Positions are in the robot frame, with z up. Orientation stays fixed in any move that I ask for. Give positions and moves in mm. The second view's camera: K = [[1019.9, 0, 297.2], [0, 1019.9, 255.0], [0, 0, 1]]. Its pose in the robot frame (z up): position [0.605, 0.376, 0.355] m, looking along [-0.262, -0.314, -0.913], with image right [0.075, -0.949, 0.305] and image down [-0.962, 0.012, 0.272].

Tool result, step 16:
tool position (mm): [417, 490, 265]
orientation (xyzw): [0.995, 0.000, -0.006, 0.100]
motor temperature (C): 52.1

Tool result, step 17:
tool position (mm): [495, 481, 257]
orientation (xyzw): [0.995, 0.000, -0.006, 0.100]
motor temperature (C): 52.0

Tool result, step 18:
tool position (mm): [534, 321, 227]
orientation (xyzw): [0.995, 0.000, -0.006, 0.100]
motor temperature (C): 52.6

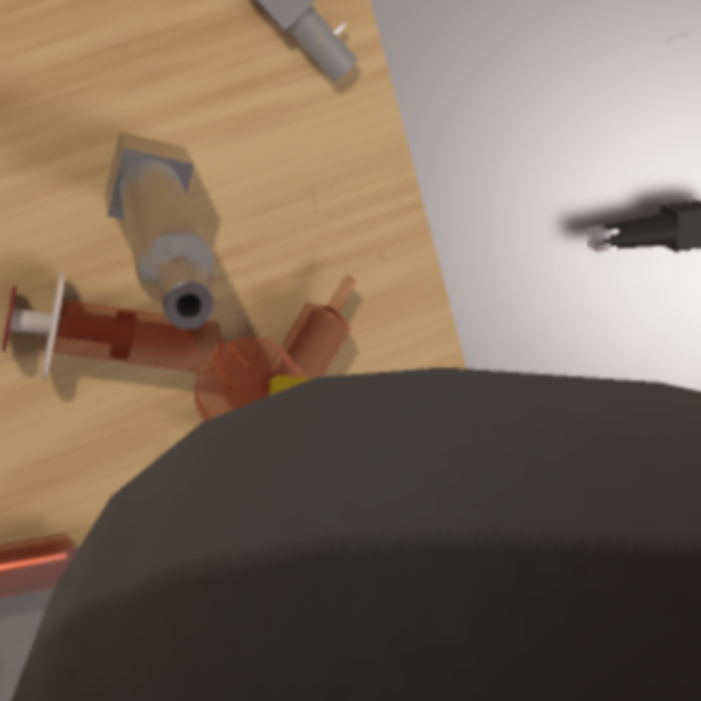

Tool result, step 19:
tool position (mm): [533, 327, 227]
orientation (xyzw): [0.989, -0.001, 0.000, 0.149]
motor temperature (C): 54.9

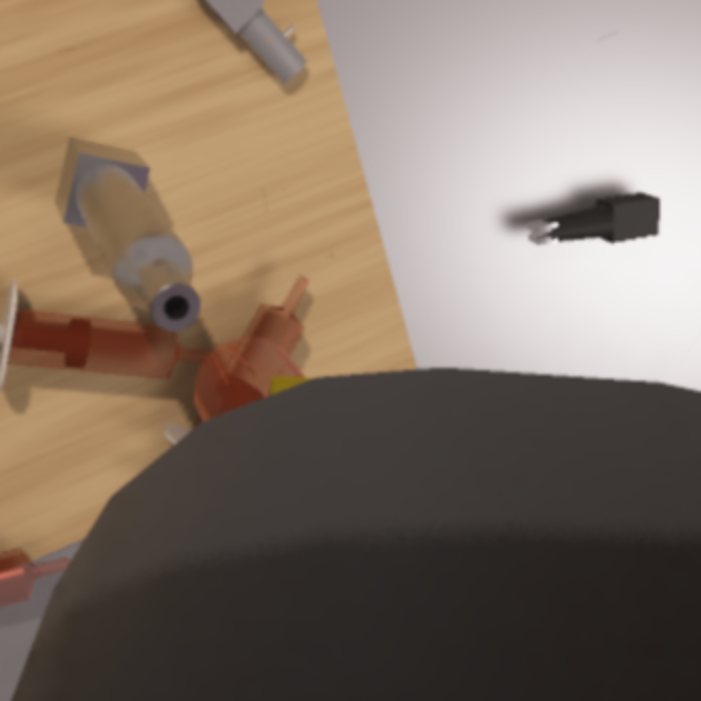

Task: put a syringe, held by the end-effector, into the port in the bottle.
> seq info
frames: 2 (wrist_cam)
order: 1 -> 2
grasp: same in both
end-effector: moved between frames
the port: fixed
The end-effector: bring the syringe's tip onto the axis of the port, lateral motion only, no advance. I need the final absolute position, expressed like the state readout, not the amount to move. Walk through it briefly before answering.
Now at [533, 327, 227]
Move by [0, 4, 0]
x: 533 + 0 = 533
y: 327 + 4 = 331
z: 227 + 0 = 227
Answer: [533, 331, 227]

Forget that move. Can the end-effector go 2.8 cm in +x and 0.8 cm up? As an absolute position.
[561, 327, 235]

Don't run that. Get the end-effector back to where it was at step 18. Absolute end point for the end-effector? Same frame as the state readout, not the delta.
[534, 321, 227]

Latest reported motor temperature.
54.9 C
